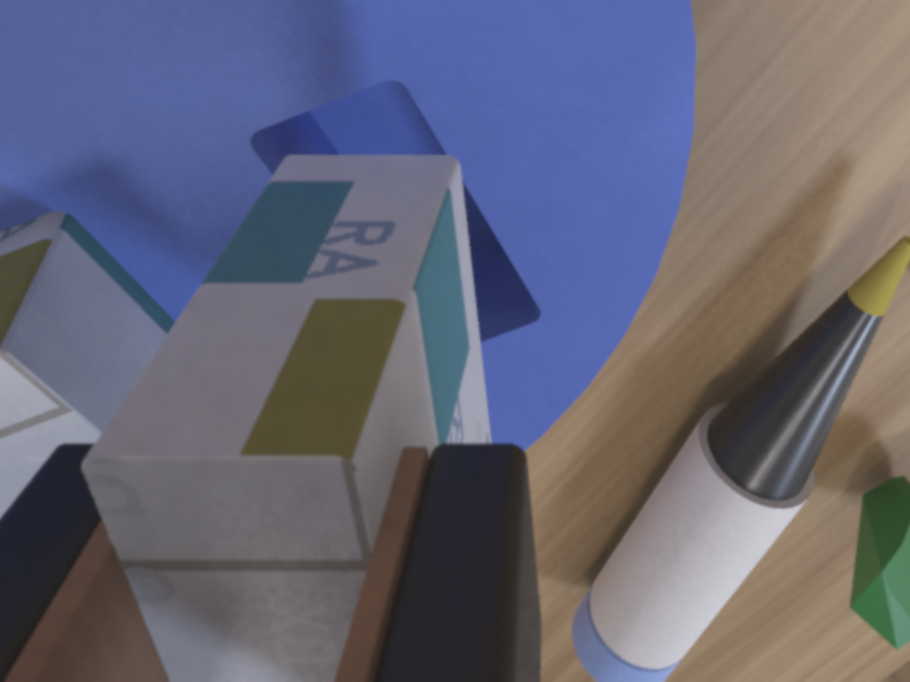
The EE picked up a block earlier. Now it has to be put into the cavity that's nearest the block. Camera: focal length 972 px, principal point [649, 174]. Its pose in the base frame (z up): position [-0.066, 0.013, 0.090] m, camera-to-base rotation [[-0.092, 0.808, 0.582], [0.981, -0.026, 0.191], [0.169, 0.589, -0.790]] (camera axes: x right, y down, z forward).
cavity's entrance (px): [409, 236]
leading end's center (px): [396, 316]
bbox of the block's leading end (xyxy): [280, 153, 492, 450]
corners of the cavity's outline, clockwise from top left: [243, 136], [399, 75], [545, 318], [417, 365]
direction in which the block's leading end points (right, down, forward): [0.00, -0.50, 0.86]
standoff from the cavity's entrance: 11.4 mm
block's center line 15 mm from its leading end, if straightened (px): [388, 474]
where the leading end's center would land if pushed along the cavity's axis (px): [401, 225]

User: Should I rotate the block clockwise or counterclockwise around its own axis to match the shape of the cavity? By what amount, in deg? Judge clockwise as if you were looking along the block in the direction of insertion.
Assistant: 19° counterclockwise

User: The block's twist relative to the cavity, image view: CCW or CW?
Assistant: CW

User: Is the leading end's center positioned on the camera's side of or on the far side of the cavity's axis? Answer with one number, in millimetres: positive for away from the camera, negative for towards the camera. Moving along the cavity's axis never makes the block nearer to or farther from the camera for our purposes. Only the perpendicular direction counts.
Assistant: -1.2

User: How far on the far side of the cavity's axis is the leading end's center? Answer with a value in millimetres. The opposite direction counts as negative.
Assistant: -1.2

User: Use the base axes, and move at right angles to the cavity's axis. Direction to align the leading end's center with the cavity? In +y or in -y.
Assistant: +y

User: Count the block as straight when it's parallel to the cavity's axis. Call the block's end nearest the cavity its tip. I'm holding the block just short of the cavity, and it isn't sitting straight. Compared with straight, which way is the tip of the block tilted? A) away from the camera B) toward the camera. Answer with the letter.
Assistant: A

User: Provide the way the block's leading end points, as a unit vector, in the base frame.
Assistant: [0.10, 0.18, -0.98]

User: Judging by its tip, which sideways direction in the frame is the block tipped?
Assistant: Right

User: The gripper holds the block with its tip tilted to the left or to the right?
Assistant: The tip is tilted to the right.

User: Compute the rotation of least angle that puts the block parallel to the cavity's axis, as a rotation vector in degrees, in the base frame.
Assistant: [-10, 6, 0]

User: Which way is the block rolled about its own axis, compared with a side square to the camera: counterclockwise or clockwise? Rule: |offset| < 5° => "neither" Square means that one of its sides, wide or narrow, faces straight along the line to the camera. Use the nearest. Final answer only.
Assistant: counterclockwise
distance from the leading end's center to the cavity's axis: 1.4 mm
